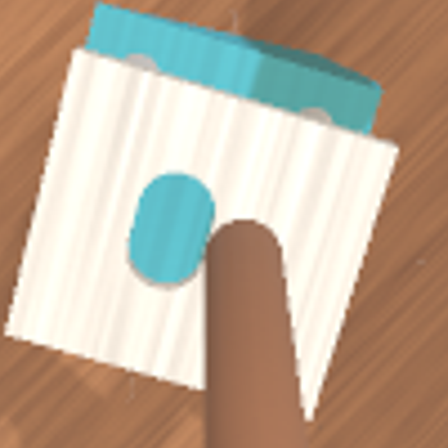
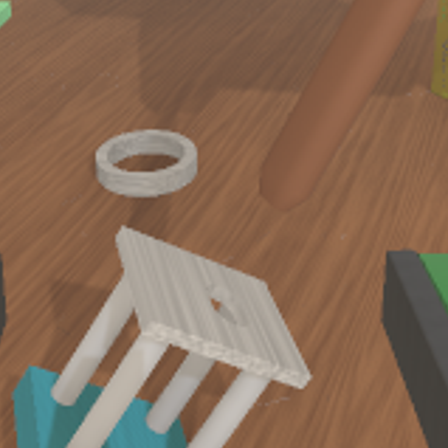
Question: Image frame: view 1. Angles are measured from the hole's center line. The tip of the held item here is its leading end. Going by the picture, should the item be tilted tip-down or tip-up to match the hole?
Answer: tip-down
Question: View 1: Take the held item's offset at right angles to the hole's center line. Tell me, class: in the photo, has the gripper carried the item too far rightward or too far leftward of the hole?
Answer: It has carried it too far rightward.
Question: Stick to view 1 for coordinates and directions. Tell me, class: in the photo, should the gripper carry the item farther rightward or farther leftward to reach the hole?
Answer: It should carry it farther leftward.
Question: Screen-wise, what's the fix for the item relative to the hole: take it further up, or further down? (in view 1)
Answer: Take it further down on the screen.
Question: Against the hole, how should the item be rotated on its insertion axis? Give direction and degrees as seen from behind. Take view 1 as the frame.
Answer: Clockwise 16.8°
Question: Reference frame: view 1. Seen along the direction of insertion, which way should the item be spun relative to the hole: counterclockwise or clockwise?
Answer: It should be spun clockwise.
